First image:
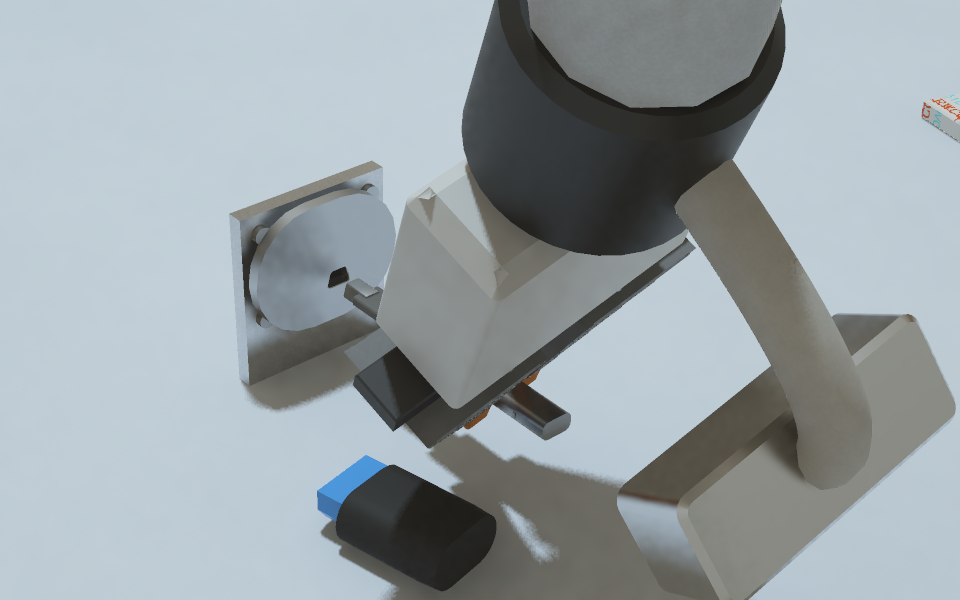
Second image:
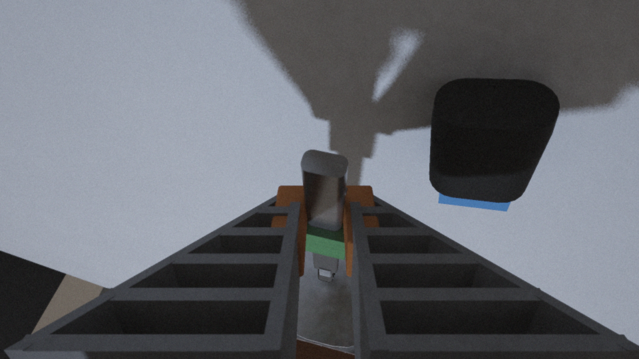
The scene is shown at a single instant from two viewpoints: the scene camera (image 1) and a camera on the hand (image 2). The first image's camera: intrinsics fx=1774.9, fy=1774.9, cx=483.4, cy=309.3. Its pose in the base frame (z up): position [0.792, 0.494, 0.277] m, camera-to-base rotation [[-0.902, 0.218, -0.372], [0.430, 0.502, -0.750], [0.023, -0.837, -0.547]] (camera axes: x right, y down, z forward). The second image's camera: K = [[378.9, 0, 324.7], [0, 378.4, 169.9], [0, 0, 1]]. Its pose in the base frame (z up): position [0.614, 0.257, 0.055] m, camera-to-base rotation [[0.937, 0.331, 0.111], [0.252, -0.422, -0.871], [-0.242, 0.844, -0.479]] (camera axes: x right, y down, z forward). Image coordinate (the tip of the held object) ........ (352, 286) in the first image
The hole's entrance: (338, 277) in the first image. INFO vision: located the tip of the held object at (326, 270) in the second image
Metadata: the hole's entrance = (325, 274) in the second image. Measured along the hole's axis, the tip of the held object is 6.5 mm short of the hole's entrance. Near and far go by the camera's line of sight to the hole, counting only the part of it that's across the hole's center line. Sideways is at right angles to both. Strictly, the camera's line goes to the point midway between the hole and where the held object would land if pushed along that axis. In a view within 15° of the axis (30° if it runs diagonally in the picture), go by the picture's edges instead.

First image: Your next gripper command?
It's lined up and straight, so push it straight in.
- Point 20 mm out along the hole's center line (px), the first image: (383, 308)
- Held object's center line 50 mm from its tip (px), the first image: (472, 368)
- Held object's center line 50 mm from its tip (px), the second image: (325, 222)
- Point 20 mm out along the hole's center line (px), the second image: (325, 260)
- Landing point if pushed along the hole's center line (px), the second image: (326, 275)
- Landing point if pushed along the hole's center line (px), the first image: (338, 276)
